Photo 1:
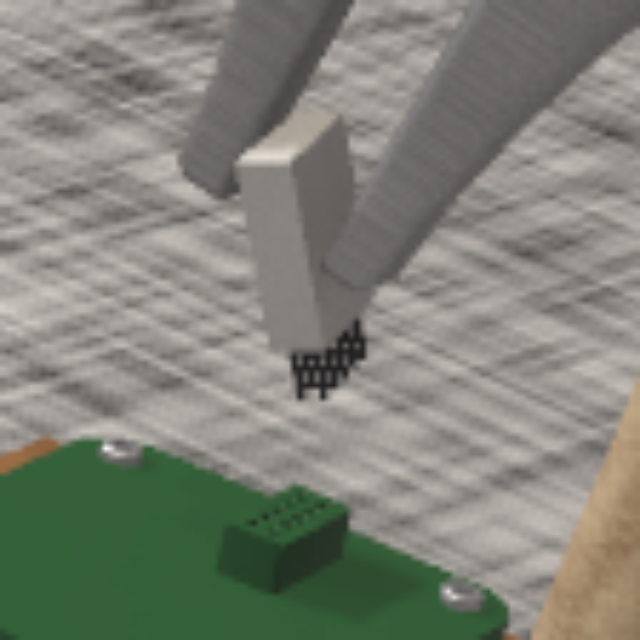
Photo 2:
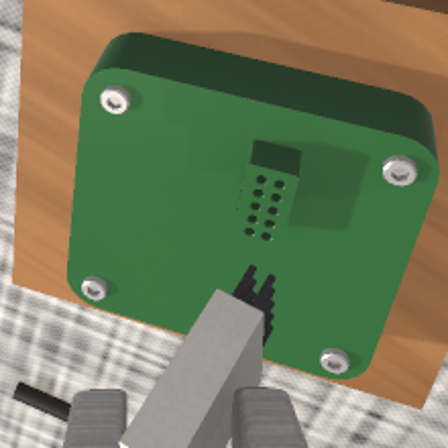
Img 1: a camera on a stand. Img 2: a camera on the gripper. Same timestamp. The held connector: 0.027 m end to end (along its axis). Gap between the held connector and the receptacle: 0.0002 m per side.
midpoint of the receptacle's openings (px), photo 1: [289, 514]
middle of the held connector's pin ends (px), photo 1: [333, 377]
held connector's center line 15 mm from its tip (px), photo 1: [308, 241]
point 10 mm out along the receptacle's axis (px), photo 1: [308, 426]
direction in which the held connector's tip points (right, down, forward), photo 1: [0.19, 0.93, 0.32]
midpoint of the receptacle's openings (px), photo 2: [264, 209]
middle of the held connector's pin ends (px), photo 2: [262, 297]
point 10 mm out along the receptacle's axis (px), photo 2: [255, 261]
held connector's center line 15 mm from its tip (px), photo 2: [202, 398]
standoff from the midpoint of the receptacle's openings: 15.9 mm
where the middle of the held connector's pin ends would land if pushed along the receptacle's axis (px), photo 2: [274, 210]
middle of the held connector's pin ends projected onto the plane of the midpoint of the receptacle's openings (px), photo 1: [302, 518]
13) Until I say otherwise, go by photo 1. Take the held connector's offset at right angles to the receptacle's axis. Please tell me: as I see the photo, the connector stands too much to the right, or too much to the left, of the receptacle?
Too much to the right
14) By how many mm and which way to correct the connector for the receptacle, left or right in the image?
1.4 mm left
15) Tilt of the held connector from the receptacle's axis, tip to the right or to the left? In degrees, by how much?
21 deg right
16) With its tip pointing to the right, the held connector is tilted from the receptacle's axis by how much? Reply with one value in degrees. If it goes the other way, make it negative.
21
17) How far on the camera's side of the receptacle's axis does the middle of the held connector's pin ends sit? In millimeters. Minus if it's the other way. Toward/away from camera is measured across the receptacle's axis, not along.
0.3
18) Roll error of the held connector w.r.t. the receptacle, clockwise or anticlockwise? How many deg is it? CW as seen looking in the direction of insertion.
7 deg anticlockwise
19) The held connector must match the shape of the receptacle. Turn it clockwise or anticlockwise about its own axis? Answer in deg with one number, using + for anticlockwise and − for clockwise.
-7
